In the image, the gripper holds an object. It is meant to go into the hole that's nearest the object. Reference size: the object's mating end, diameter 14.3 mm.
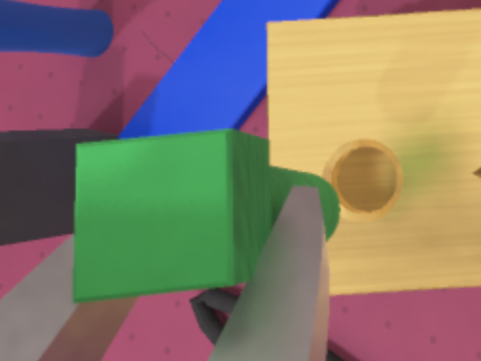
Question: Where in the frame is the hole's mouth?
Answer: [362, 180]
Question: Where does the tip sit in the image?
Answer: [303, 212]
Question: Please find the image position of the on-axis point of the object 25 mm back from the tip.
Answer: [268, 212]
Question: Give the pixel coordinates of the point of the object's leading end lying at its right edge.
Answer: [331, 212]
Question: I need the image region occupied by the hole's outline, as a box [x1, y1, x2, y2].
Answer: [329, 146, 395, 214]
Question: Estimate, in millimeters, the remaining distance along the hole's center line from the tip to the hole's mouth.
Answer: Can't tell exactly when looking along the axis: roughly 15 to 37 mm. A look from the side would help.
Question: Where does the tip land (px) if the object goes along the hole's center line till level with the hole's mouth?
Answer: [346, 197]
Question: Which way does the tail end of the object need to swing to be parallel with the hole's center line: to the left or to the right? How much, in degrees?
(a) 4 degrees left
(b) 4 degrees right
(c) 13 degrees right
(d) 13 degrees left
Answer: a
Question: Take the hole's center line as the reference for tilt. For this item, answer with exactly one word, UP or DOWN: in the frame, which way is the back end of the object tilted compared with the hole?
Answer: UP
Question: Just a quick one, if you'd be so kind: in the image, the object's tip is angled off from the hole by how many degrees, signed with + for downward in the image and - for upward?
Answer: +6°
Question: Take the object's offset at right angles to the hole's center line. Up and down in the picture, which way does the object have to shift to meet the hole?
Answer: Up
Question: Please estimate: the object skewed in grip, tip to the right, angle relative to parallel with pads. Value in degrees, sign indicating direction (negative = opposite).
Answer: -4
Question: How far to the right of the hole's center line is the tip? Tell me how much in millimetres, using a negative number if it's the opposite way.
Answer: -3.3
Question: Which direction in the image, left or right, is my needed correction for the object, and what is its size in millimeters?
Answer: Right, 3.3 mm
